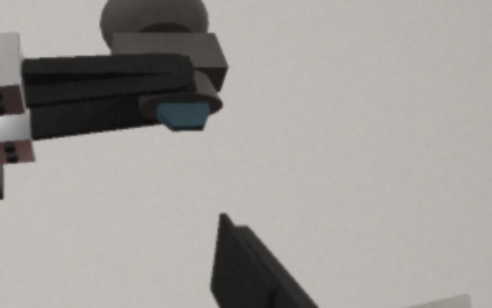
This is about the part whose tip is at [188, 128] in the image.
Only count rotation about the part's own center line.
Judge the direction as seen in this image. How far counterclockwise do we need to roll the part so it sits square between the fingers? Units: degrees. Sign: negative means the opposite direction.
8
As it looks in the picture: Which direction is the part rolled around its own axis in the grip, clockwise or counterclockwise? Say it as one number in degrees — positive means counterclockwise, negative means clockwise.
-8
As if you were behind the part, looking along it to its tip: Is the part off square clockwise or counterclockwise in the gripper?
counterclockwise
